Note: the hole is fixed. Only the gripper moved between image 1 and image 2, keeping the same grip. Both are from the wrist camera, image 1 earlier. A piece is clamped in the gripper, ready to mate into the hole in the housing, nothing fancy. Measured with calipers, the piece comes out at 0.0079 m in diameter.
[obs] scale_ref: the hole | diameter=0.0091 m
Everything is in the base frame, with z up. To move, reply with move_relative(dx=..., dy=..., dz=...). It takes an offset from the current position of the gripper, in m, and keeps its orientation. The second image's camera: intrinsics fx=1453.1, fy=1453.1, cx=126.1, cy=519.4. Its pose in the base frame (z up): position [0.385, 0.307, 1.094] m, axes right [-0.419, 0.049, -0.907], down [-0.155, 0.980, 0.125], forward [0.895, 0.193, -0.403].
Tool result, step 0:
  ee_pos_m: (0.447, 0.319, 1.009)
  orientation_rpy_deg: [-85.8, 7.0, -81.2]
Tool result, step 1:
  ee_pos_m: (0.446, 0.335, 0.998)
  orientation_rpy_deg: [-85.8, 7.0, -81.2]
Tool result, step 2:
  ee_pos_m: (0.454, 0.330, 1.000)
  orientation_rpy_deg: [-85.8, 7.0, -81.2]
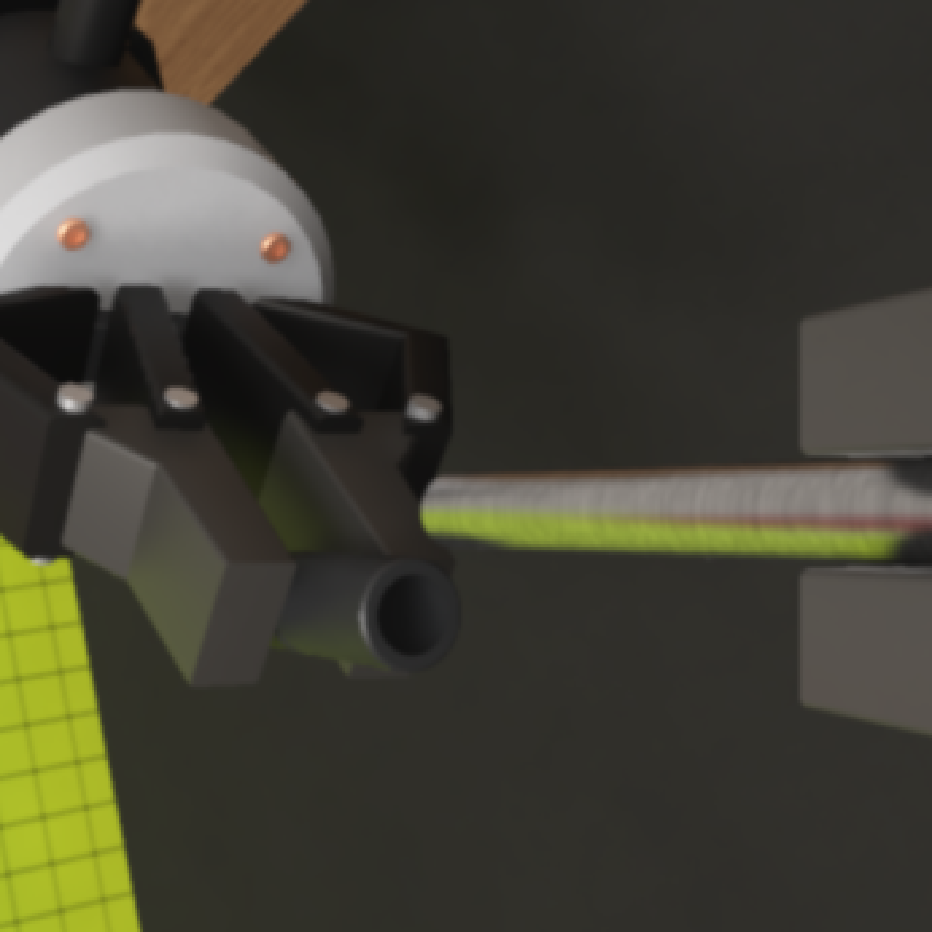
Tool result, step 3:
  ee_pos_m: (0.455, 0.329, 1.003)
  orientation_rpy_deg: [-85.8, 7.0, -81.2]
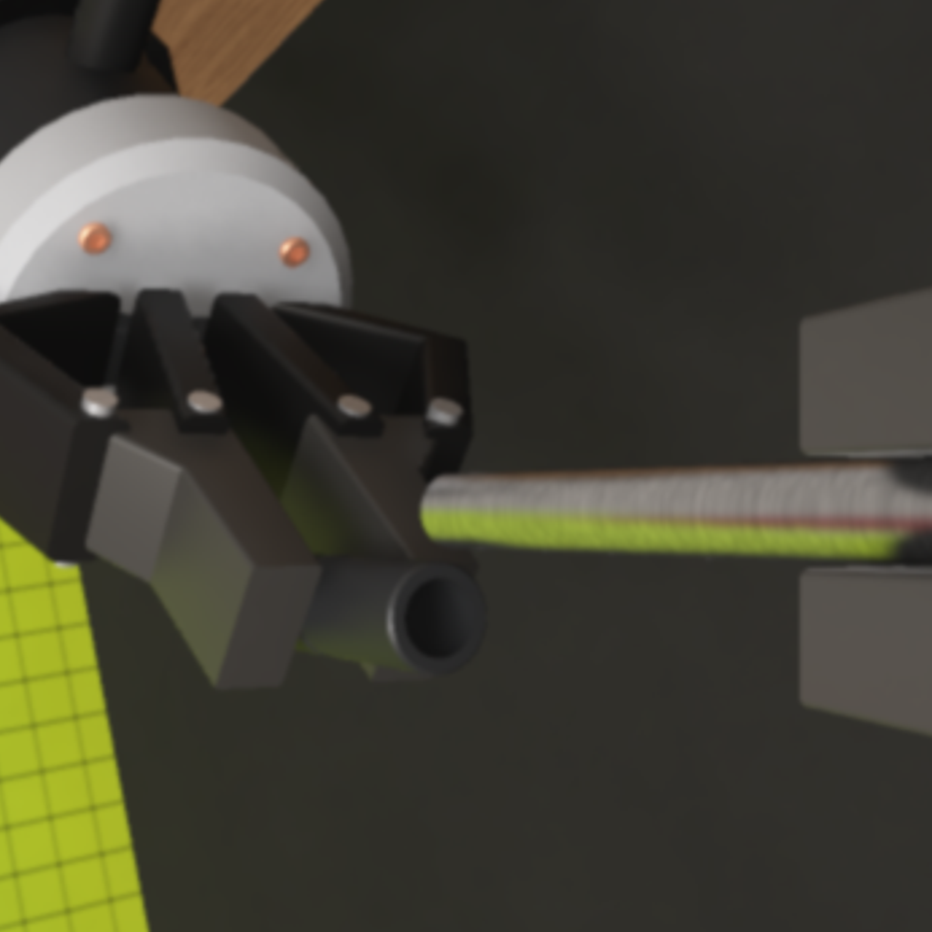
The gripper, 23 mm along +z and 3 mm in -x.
move_relative(dx=-0.003, dy=0.000, dz=0.023)
